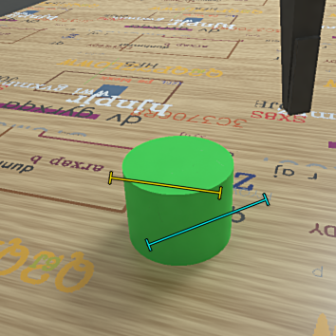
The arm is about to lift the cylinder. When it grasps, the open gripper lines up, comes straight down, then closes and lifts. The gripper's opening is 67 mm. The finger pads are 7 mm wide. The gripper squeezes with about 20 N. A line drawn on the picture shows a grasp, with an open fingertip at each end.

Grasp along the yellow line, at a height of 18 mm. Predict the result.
A finger hits the cylinder on the way in.
